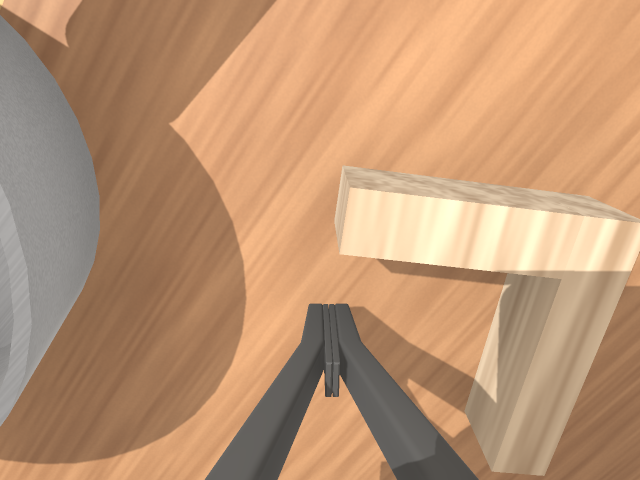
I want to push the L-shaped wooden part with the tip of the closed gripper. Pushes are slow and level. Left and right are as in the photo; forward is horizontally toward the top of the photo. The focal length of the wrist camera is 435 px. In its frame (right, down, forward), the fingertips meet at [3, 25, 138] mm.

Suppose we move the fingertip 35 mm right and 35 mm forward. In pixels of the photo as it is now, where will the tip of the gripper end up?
[451, 211]

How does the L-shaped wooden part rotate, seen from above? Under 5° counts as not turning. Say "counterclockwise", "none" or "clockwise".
clockwise
